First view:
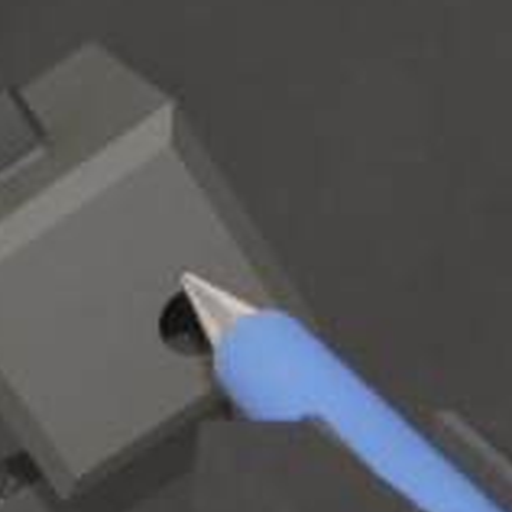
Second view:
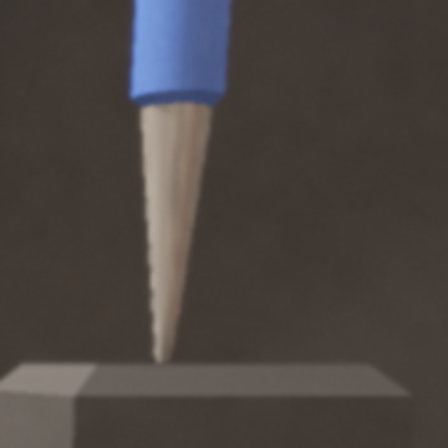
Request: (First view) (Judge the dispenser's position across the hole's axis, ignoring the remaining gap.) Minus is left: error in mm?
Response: -1 mm

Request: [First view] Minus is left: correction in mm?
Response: 1 mm

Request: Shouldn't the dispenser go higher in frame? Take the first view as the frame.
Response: No

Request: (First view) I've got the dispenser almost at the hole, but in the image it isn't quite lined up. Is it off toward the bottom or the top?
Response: top
